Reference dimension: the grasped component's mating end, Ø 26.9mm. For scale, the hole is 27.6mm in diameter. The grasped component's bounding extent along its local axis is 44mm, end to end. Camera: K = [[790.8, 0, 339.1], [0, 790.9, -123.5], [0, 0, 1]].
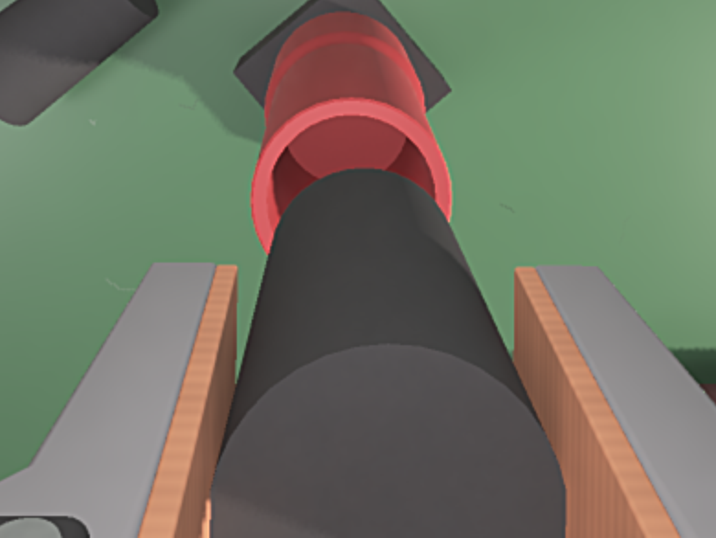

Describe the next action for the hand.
Move the grasped component 1 mm left and 1 mm away from the camera. Then slide it straight in.
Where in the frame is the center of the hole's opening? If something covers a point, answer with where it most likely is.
x=351, y=199
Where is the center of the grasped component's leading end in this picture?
x=363, y=262
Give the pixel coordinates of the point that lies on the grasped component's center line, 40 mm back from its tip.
x=385, y=492
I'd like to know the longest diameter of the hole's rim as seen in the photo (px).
170 px
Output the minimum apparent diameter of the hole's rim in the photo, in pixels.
168 px
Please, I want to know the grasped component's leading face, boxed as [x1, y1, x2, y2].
[269, 167, 457, 357]
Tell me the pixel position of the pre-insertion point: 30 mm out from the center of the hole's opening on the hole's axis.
x=358, y=294
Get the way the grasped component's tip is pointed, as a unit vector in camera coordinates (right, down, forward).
[-0.01, 0.01, 1.00]
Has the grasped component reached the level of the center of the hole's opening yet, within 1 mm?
no
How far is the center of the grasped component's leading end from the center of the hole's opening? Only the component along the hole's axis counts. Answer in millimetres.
23 mm
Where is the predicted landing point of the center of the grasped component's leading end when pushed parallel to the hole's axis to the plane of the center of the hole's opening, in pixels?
x=357, y=194
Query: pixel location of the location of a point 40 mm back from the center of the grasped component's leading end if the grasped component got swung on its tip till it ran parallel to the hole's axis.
x=385, y=492
